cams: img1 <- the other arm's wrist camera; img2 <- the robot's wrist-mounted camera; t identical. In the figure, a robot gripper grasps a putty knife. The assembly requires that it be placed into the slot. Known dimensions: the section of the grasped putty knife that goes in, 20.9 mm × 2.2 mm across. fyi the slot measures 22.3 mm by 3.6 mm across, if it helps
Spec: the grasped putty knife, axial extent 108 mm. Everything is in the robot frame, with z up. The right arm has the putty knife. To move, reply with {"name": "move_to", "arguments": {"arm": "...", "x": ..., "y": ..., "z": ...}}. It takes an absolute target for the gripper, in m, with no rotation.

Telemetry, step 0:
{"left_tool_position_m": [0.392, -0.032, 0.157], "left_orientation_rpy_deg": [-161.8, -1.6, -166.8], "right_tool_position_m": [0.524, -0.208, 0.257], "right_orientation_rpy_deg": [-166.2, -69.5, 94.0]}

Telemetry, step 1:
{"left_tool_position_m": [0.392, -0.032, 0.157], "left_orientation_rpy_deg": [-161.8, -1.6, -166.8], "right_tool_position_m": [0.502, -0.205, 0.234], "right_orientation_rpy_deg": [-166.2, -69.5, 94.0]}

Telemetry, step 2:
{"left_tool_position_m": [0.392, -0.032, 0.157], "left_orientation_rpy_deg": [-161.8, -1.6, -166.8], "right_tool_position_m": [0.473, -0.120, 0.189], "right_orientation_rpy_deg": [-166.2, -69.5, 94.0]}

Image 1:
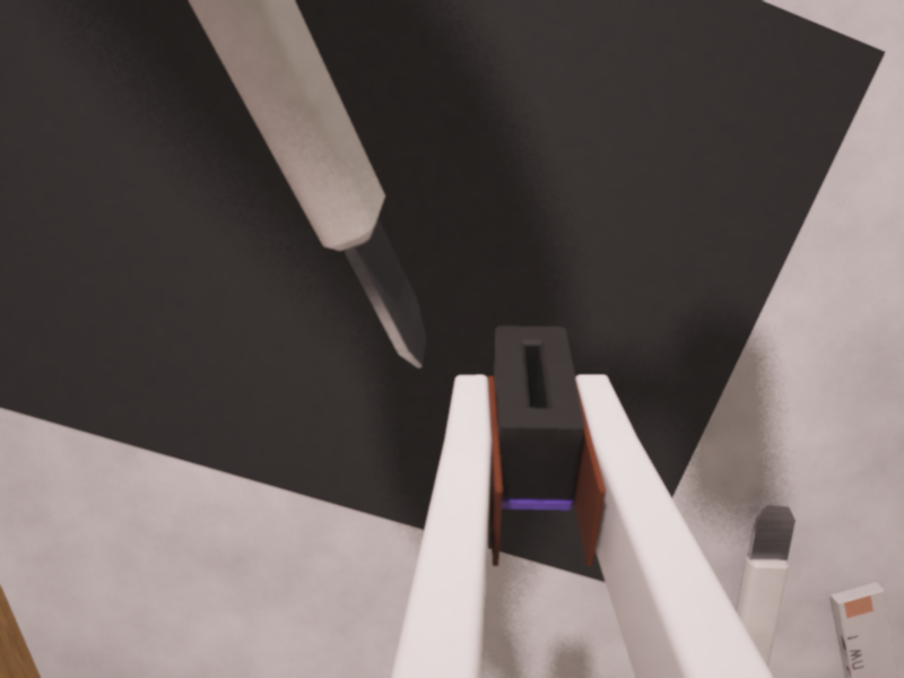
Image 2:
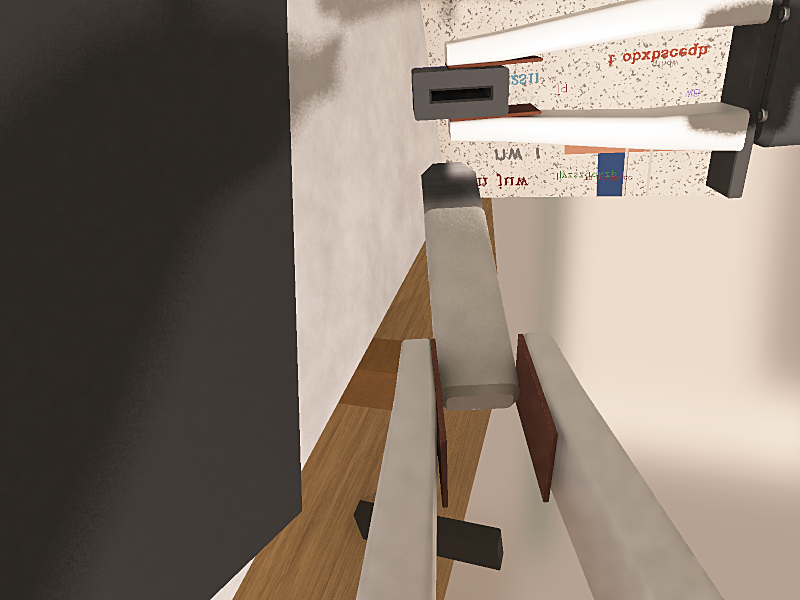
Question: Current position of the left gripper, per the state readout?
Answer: [0.392, -0.032, 0.157]
